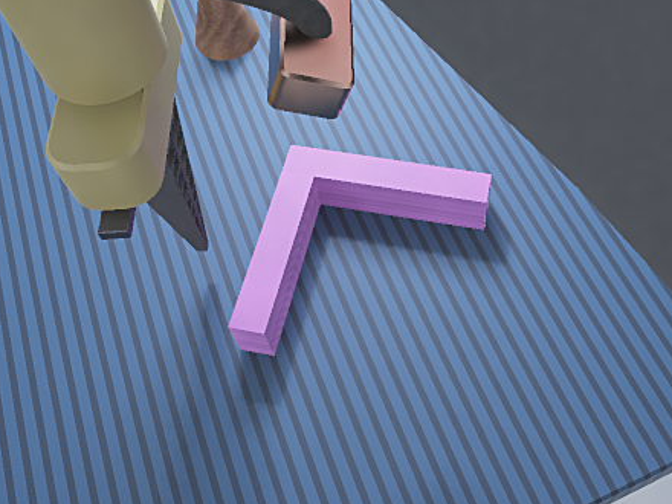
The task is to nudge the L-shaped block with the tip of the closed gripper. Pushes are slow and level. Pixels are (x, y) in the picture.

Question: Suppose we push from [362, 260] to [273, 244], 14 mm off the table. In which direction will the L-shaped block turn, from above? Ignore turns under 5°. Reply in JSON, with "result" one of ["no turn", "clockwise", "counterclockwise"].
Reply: {"result": "clockwise"}
